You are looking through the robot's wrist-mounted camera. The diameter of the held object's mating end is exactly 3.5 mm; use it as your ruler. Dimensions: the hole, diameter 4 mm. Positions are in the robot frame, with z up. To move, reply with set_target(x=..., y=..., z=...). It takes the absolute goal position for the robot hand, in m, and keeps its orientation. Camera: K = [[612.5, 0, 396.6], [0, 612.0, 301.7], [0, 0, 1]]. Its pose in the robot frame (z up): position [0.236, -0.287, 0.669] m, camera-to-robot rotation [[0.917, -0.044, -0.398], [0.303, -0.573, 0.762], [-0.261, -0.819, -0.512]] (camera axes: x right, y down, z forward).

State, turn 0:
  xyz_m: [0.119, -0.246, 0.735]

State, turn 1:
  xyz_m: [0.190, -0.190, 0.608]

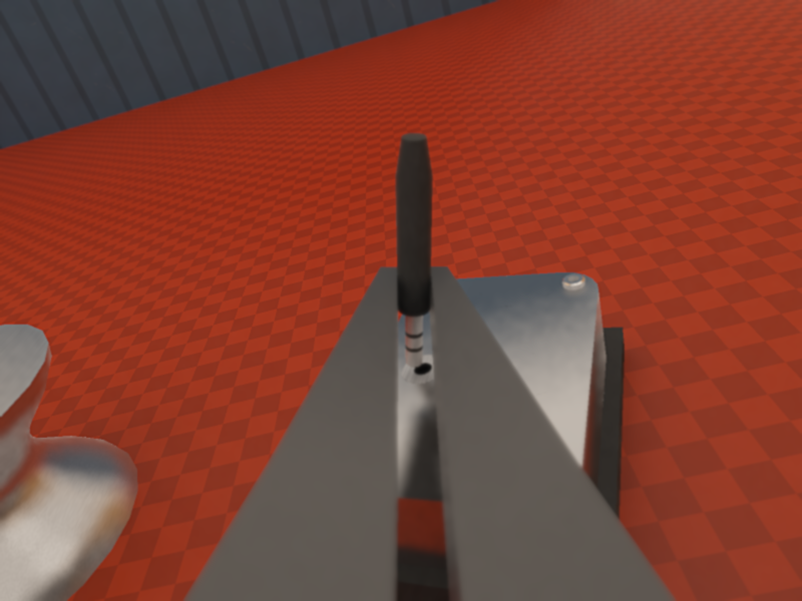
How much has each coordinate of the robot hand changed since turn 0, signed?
[0.071, 0.056, -0.127]
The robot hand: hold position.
set_target(x=0.190, y=-0.190, z=0.608)
